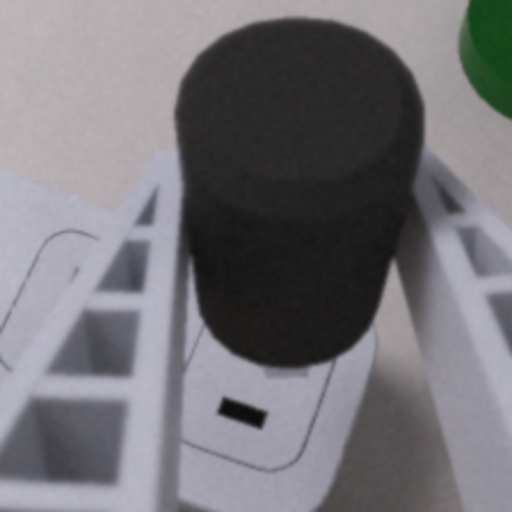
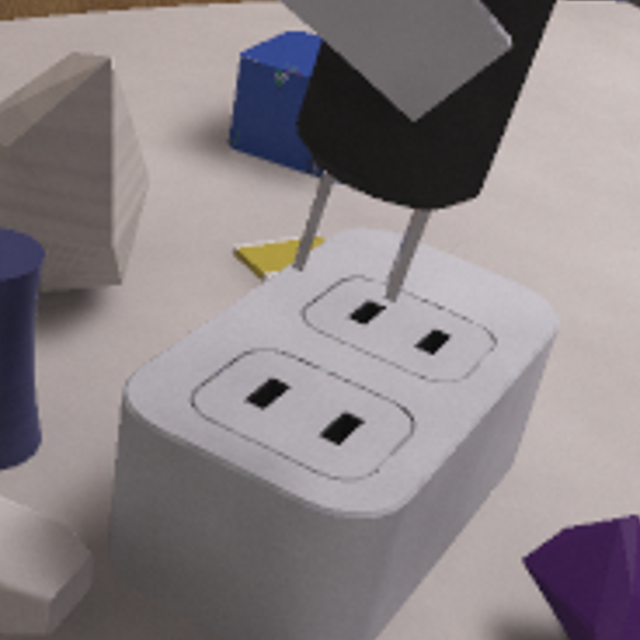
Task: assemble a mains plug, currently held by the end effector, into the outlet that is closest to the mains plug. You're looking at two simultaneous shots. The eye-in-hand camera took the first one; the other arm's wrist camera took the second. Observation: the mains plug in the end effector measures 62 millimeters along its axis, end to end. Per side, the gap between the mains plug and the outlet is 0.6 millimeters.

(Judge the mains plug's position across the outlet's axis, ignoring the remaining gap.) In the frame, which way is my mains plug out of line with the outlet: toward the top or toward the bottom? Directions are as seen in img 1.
top

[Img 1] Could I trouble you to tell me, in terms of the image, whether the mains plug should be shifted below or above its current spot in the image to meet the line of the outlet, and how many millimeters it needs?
Below, 2.0 mm

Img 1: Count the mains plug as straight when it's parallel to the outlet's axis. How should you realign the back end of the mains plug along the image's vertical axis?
Tilt it down

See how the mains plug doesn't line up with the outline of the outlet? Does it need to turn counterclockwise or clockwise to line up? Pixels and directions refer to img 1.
clockwise

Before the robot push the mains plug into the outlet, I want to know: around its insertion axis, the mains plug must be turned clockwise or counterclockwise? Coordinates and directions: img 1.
Clockwise

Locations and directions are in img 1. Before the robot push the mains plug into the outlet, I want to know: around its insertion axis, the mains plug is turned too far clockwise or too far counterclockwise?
Too far counterclockwise

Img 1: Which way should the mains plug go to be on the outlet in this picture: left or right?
left
